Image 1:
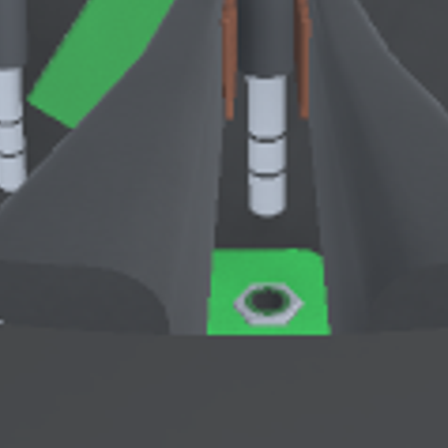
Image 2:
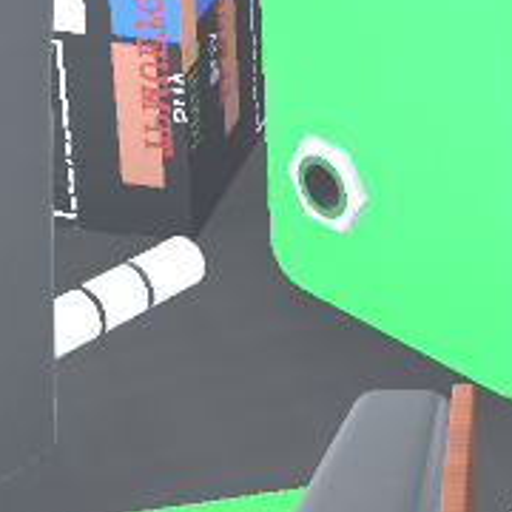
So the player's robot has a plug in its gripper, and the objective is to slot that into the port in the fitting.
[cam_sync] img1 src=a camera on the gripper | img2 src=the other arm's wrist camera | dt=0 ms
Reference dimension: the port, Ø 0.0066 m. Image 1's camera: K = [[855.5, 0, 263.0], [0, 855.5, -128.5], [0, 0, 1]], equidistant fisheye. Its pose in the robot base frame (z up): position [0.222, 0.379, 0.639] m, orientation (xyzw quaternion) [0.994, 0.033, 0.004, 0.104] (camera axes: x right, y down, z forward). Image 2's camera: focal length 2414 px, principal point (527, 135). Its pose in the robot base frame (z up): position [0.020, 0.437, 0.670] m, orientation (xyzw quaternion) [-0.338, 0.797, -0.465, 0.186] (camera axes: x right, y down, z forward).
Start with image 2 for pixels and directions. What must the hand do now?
It's lined up and straight, so guide it straight in.
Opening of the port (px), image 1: (267, 300)
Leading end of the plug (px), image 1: (267, 209)
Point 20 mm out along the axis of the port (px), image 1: (267, 222)
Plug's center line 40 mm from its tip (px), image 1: (265, 12)
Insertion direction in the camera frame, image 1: [0.01, 0.98, 0.21]
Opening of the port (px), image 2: (322, 186)
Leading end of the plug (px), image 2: (192, 256)
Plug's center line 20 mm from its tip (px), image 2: (67, 322)
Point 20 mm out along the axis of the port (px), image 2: (209, 246)
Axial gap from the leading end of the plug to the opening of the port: 22.9 mm
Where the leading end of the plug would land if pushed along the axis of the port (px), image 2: (322, 187)
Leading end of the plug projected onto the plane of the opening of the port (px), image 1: (267, 300)
